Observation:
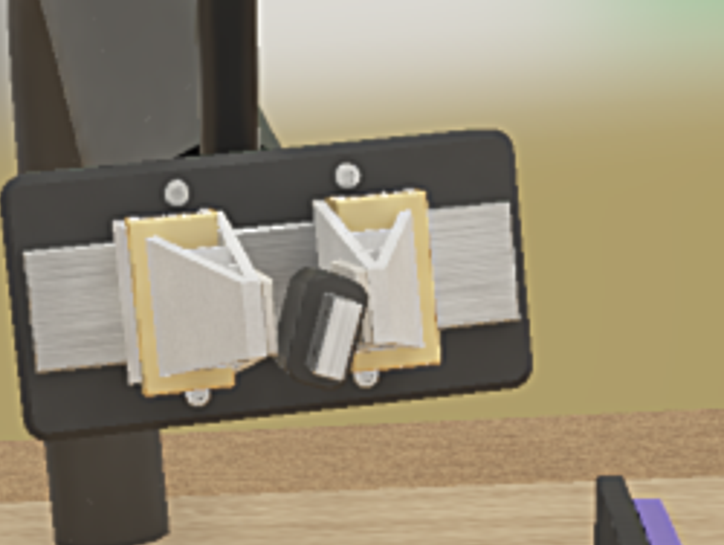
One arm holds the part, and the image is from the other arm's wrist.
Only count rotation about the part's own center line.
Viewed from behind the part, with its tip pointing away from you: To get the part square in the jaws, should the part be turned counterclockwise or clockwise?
clockwise

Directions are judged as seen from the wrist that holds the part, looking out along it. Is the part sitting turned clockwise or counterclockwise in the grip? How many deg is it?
counterclockwise, 20°
